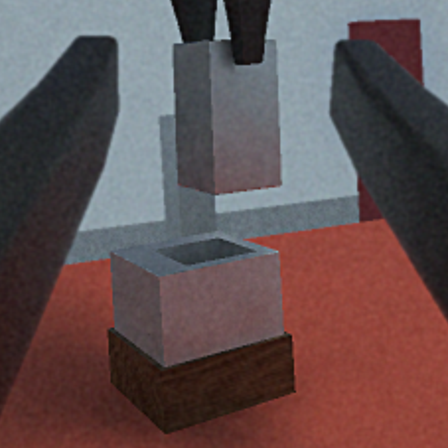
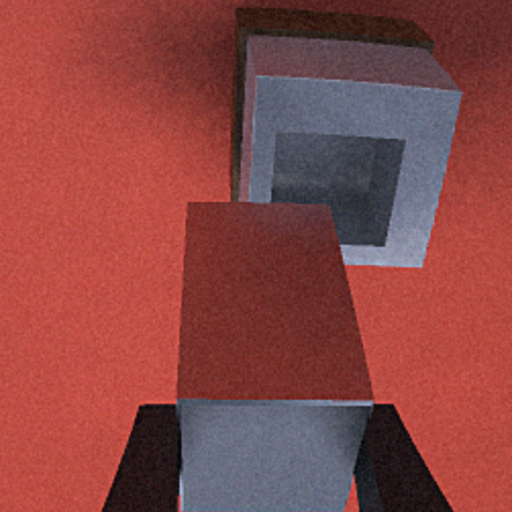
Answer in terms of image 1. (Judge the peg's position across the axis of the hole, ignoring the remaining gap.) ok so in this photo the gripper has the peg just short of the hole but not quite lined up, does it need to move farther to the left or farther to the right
farther to the left
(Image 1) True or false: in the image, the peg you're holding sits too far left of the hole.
False
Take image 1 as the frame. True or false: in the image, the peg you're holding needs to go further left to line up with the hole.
True
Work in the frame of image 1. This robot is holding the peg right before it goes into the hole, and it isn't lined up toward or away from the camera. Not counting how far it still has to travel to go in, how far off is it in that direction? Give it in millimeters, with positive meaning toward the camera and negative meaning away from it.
+18.1 mm
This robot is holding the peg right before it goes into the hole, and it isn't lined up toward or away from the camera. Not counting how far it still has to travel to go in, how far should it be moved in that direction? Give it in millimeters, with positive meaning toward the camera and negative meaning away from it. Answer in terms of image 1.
-18.1 mm
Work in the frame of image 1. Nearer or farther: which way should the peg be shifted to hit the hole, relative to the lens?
Farther
